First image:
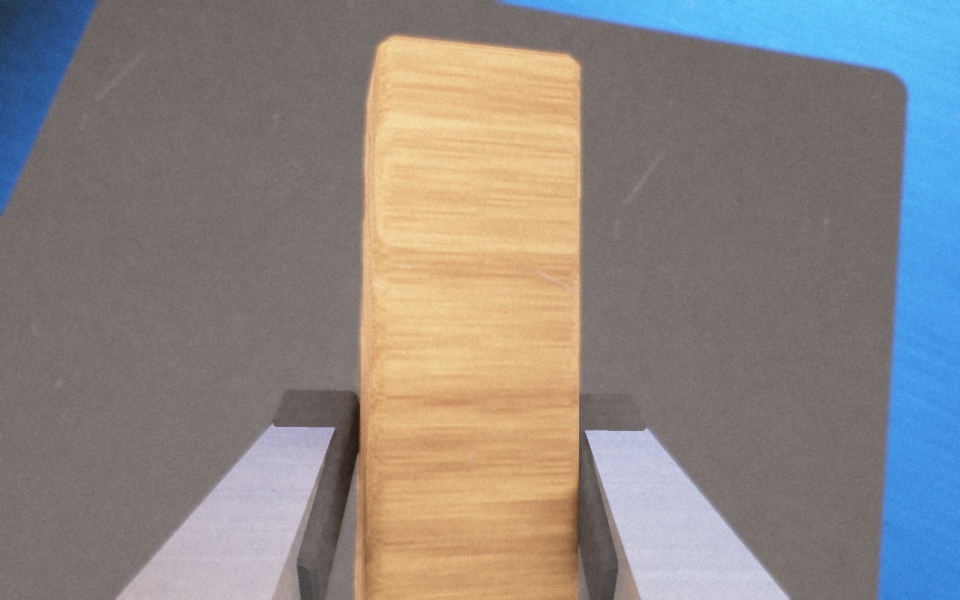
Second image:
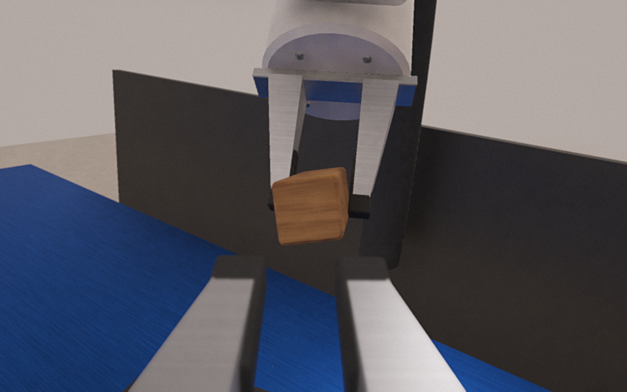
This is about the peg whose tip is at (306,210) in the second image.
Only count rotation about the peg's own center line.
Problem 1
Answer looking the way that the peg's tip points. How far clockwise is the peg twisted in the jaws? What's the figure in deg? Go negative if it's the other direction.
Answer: 12
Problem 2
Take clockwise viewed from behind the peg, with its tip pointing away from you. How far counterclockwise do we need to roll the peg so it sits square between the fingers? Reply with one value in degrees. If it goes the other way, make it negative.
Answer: 12
